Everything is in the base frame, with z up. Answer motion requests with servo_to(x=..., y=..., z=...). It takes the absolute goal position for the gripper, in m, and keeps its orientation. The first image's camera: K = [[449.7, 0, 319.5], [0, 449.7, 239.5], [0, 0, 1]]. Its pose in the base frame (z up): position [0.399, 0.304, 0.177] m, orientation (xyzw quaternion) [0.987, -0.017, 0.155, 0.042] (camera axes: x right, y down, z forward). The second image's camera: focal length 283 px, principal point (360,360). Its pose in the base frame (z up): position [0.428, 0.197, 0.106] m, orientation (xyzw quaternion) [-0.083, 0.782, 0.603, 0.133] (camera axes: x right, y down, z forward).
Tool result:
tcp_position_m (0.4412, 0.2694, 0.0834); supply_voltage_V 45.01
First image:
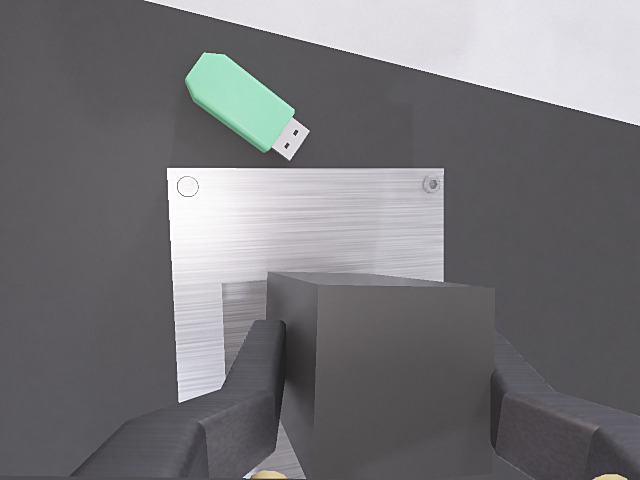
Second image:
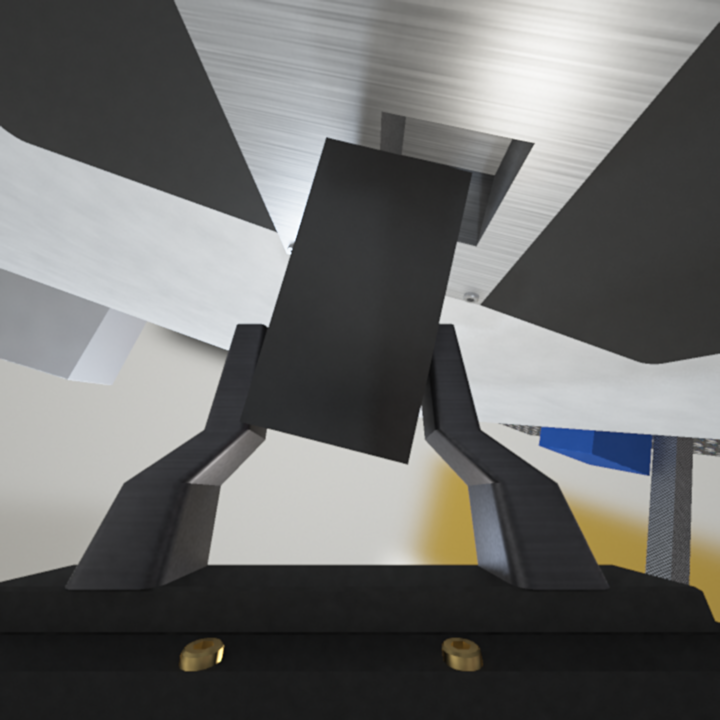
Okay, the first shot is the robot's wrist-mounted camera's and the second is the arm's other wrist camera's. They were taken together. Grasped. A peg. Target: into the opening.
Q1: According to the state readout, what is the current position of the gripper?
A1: (0.4412, 0.2694, 0.0834)

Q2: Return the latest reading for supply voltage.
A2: 45.01 V

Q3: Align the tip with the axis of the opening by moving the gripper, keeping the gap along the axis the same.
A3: servo_to(x=0.4292, y=0.2673, z=0.0834)

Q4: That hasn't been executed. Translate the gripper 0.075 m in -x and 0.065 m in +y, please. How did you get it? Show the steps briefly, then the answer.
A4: Now at (0.4412, 0.2694, 0.0834)
Move by (-0.0750, 0.0650, 0.0000)
x: 0.4412 - 0.0750 = 0.3662
y: 0.2694 + 0.0650 = 0.3344
z: 0.0834 + 0.0000 = 0.0834
Answer: servo_to(x=0.3662, y=0.3344, z=0.0834)
